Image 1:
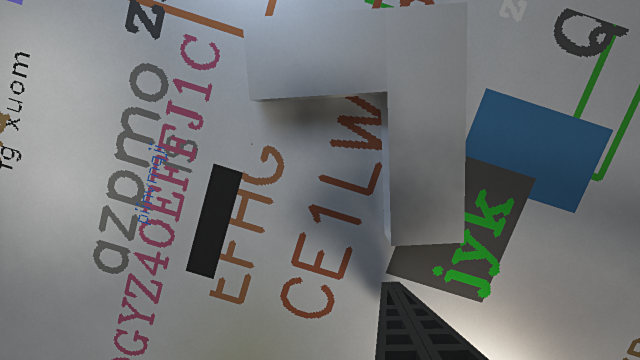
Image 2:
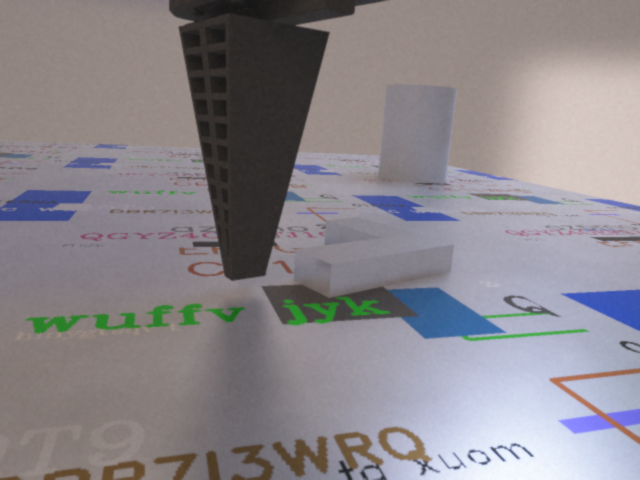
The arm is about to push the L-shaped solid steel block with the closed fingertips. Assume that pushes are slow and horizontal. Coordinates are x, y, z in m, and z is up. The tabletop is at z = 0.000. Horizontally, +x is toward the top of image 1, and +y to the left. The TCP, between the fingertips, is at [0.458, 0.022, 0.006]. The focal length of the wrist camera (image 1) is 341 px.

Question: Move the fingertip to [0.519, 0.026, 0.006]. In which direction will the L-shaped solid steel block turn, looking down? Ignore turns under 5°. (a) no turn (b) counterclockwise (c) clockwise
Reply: a

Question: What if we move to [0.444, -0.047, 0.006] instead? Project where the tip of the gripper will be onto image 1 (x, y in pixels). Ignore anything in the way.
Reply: [564, 333]
